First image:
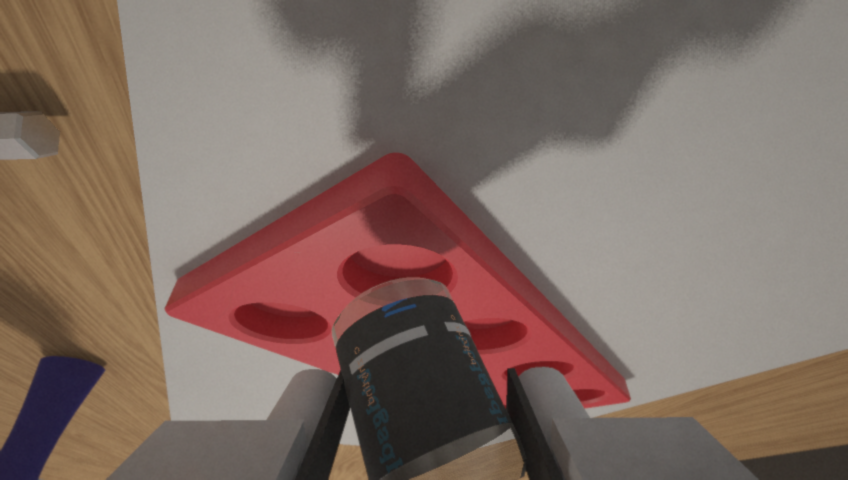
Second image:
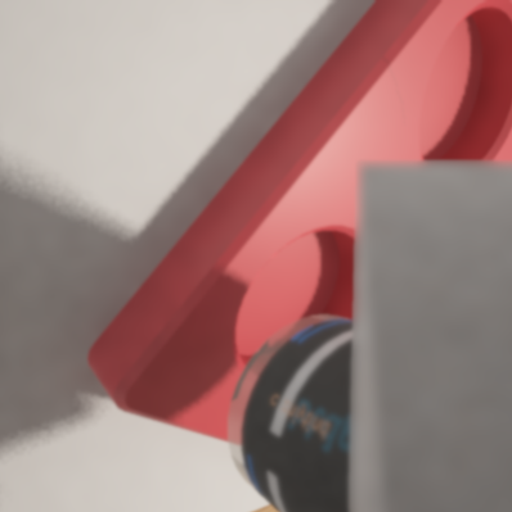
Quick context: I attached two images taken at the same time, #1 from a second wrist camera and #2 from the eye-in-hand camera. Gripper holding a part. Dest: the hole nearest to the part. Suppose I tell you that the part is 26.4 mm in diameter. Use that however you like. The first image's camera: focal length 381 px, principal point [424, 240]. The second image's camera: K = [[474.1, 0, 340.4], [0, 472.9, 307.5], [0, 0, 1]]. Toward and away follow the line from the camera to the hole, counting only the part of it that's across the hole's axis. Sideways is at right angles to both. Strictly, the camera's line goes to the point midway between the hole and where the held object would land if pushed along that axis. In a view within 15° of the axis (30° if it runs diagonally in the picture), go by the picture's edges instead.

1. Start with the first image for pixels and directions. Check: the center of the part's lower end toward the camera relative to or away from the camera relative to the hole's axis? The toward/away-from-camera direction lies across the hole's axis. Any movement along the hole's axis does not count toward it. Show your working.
The first image: leading end at [390, 308], hole at [397, 279]
The second image: leading end at [306, 403], hole at [313, 312]
Let g be the gap along the axis, d the offset away from the first image's camera, and s the offset to the right in the first image
s ≈ -1.5 mm
In the first image it looks 6.2 mm out along the axis: 0.86 g + 0.51 d = 6.2
In the second image it looks 11.1 mm across the axis (down is positive): -0.73 d - 0.68 s = 11.1
Solving: g = 15.4 mm, d = -13.8 mm
Final answer: toward
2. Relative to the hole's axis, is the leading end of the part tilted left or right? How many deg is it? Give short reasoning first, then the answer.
Leading end at [390, 308]
30 mm back along its center line: [443, 453]
If it were straight, that would be at [381, 467]
The difference has a component of 61.3 px right
At about 5.78 px/mm, that's 61.3 / 5.78 = 10.6 mm
Its tail end leans asin(10.6 / 30) = 21° that way, so its leading end points left
Final answer: 21° left
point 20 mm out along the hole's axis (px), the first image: [394, 351]
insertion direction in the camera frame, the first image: [0.00, -0.80, 0.60]
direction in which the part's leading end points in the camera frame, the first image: [-0.36, -0.75, 0.56]
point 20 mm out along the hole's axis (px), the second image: [396, 372]
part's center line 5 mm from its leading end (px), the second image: [327, 414]
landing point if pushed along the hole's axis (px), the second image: [247, 348]
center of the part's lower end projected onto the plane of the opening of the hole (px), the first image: [393, 250]
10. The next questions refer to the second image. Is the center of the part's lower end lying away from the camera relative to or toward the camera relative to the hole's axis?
toward
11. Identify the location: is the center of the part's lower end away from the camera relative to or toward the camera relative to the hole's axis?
toward
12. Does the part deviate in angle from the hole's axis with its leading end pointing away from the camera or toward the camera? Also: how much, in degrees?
18° away
